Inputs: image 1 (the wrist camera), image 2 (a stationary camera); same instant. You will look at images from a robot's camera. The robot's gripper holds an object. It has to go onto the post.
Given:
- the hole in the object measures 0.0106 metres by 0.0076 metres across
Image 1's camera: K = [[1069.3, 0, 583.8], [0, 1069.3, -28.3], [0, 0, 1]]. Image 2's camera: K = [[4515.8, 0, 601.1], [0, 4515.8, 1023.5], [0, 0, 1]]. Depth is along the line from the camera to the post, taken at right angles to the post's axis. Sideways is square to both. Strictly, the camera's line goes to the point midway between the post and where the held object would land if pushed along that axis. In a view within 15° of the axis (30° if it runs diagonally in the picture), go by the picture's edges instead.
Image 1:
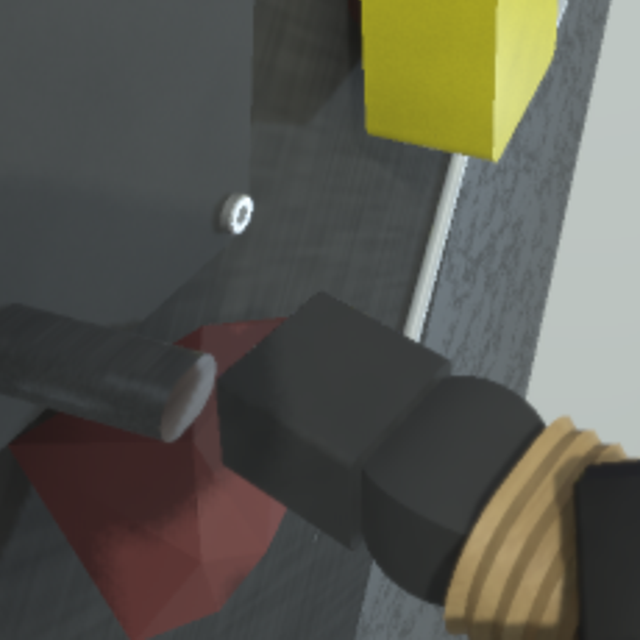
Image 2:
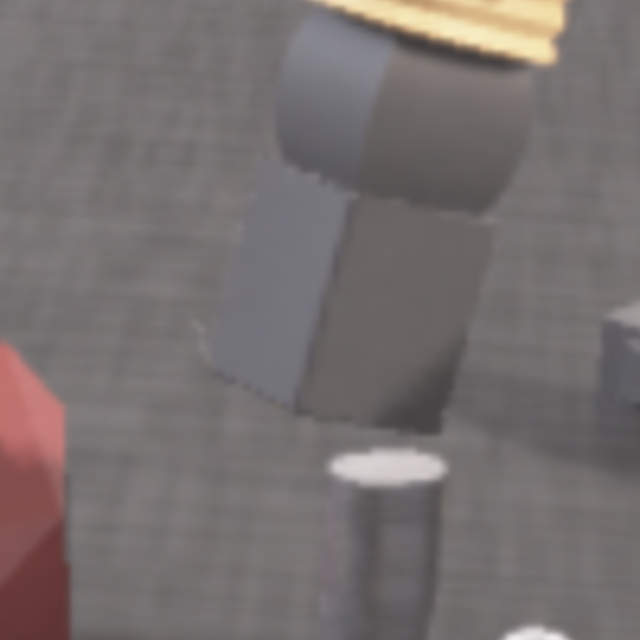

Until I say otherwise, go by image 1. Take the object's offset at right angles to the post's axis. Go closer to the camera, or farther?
Closer.
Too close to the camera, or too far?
Too far.
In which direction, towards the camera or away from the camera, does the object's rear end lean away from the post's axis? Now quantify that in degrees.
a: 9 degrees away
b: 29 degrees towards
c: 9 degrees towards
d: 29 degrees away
c
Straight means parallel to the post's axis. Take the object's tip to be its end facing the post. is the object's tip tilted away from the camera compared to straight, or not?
yes
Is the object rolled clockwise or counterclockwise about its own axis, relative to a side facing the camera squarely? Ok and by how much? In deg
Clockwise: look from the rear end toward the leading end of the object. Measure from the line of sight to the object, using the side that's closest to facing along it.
clockwise, 33 degrees
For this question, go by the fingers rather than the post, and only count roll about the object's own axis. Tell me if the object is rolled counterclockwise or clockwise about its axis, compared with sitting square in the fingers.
clockwise
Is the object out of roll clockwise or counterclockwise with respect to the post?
counterclockwise
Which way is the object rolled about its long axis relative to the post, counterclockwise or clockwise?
counterclockwise
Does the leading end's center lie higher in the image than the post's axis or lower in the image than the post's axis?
higher
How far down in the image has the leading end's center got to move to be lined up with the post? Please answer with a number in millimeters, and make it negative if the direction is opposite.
4.5
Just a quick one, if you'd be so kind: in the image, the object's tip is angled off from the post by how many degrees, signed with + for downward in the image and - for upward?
-13°
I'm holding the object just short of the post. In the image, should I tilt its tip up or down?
Down
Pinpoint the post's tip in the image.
(189, 397)
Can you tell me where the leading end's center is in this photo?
(273, 374)
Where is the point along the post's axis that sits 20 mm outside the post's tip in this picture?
(359, 444)
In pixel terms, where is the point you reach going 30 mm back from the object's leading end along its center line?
(491, 506)
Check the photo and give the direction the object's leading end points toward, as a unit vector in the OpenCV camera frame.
[-0.86, -0.29, 0.41]
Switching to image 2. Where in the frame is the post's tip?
(388, 467)
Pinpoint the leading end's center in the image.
(322, 403)
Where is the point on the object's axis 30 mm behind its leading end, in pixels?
(418, 57)
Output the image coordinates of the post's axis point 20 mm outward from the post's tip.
(404, 242)
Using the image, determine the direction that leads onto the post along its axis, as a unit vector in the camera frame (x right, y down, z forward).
[-0.09, 0.89, 0.45]
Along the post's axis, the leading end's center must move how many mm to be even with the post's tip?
6.3 mm
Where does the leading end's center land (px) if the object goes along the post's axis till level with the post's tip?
(317, 473)
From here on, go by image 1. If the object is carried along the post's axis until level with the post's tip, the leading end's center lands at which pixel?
(223, 361)
